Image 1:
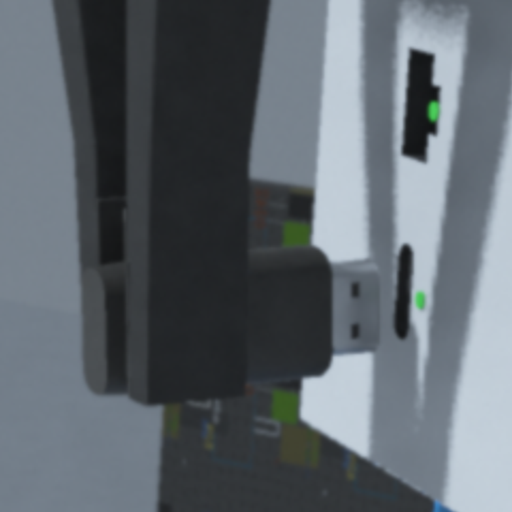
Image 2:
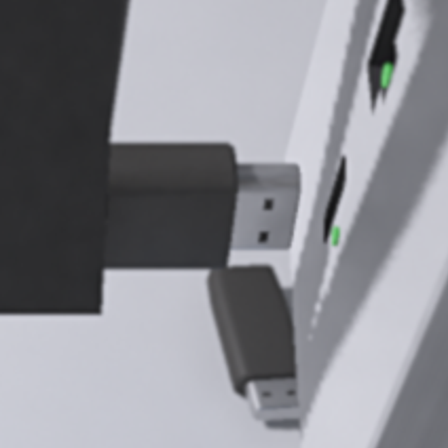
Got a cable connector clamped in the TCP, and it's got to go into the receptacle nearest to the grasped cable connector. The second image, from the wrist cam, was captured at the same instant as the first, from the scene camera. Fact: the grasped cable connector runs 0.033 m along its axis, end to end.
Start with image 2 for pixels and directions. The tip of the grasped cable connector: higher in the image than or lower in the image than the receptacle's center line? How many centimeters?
lower, 0.11 cm
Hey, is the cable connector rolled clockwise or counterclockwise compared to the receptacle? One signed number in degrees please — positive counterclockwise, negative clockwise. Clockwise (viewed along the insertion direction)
2
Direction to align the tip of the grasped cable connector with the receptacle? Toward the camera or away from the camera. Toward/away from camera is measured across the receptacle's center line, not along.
toward
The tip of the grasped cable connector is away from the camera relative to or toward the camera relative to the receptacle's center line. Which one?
away
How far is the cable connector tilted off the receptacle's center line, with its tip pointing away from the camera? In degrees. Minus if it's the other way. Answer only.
0
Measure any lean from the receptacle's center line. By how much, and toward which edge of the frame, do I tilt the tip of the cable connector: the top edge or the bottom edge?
6° toward the bottom edge
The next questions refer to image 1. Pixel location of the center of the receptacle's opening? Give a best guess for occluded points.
(403, 291)
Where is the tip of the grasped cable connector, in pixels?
(371, 305)
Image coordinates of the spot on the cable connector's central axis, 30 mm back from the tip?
(123, 328)
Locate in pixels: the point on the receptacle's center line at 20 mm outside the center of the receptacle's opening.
(236, 292)
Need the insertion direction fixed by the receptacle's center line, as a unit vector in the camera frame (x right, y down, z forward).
[0.94, -0.01, 0.35]
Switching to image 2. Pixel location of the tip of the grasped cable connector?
(294, 207)
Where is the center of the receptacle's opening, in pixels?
(334, 200)
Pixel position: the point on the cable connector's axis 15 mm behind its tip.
(146, 207)
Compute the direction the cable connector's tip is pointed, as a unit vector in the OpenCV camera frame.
[1.00, 0.00, 0.00]
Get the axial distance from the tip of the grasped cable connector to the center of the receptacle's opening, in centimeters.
0.38 cm
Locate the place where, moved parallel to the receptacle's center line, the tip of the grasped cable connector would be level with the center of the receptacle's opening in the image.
(331, 210)
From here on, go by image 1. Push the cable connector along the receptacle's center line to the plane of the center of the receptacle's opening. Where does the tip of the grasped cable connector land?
(402, 305)
